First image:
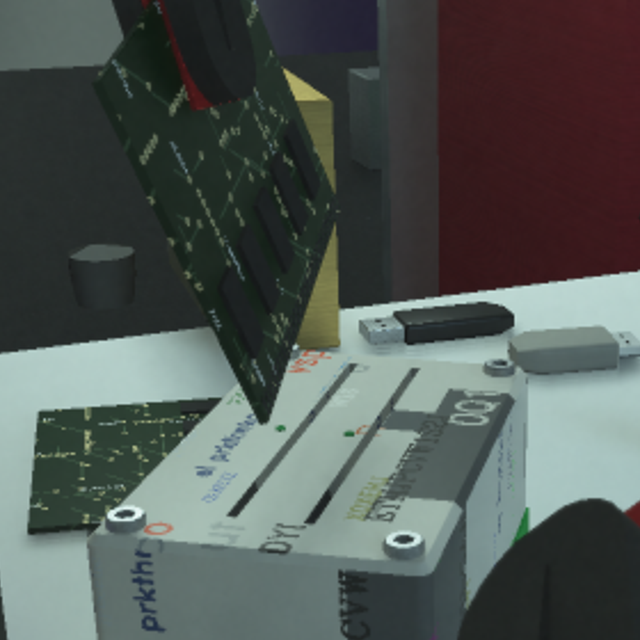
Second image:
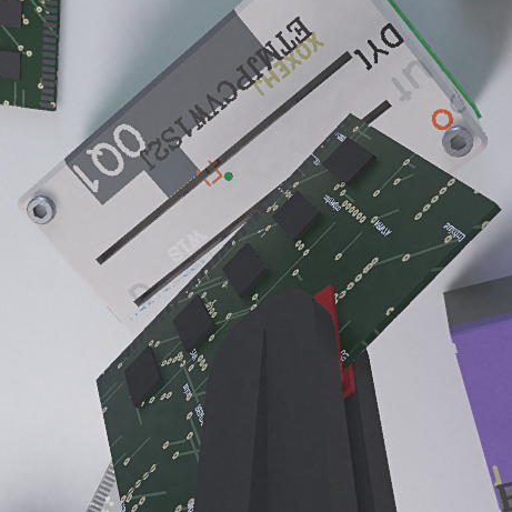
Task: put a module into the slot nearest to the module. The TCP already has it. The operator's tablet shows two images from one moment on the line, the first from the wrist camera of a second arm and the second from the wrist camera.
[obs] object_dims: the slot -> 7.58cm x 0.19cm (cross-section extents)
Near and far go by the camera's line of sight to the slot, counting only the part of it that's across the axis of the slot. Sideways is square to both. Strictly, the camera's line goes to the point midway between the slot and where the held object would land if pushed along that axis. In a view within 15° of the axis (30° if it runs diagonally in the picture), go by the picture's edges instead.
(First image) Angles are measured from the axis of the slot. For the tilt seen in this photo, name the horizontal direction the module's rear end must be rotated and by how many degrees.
Right, 19°
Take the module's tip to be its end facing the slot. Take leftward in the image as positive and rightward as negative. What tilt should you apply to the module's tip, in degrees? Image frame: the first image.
19°
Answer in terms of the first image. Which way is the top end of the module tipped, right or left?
It's tipped left.
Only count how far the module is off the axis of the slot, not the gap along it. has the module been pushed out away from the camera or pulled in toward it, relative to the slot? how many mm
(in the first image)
pushed out away from the camera, 4.1 mm
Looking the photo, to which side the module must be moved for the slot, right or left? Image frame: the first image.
Left
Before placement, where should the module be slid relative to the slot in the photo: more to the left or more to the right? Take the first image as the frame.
It should be slid more to the left.
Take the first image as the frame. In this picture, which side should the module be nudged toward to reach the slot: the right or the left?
It should be nudged toward the left.
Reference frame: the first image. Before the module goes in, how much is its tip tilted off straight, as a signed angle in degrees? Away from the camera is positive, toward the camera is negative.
+10°
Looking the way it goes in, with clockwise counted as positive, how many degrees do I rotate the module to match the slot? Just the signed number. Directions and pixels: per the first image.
+4
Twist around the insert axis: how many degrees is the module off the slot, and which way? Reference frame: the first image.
4°, counterclockwise
